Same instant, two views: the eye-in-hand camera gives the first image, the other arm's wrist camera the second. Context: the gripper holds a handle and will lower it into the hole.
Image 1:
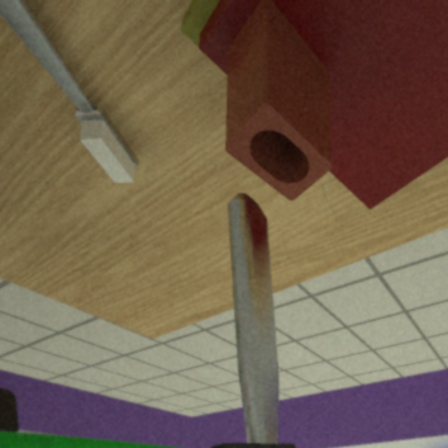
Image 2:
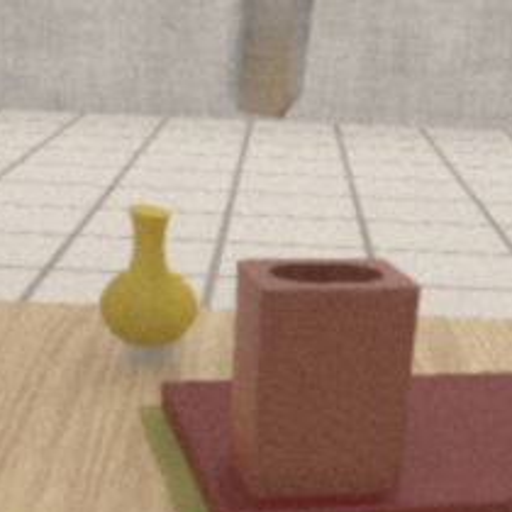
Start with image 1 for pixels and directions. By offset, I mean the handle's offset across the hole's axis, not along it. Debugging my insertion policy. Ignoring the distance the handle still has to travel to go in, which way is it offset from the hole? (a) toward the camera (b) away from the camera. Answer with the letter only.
a
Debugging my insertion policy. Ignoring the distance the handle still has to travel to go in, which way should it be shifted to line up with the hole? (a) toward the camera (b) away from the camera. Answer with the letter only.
b
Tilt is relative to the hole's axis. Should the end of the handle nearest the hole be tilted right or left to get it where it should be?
right
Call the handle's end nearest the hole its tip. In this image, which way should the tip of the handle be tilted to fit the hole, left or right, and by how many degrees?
Right, 4 degrees
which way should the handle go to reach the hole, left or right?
right
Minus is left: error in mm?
-10 mm
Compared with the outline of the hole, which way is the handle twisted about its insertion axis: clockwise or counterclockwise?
It's twisted clockwise.
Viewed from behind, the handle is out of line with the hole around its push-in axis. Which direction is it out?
Clockwise
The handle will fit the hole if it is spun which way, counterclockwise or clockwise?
counterclockwise
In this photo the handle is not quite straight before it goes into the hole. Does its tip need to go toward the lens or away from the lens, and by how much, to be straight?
Away from the lens, 3°
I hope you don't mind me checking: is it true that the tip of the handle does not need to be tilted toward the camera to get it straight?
Yes
